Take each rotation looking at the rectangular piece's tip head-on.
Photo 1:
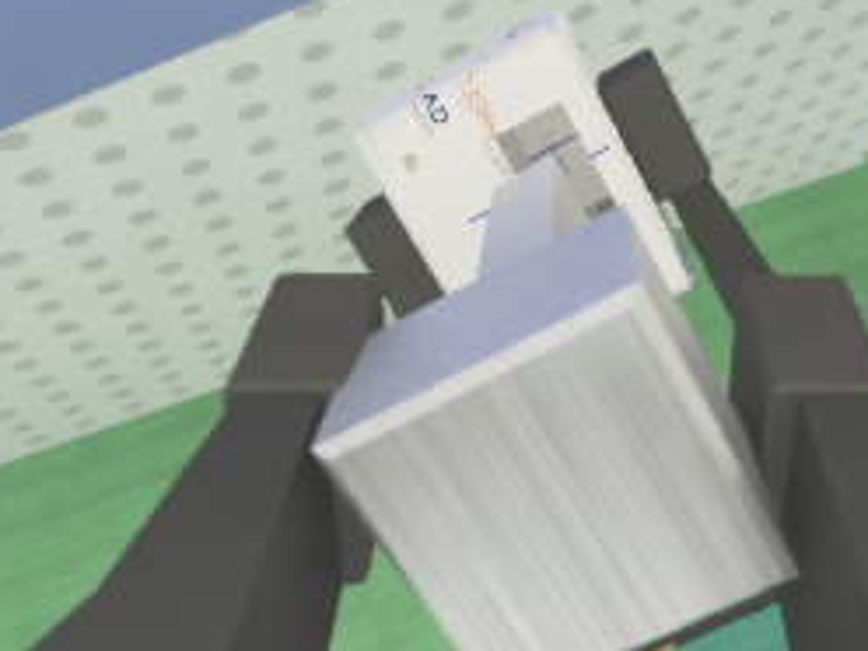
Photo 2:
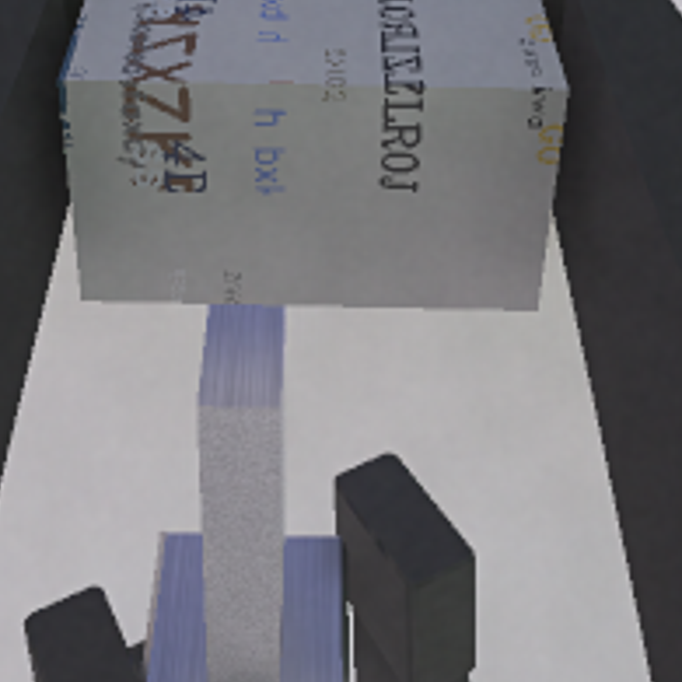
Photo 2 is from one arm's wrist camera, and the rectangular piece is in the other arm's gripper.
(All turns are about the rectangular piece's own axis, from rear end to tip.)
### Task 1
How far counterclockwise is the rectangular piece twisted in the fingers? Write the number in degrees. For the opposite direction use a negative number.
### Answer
-29
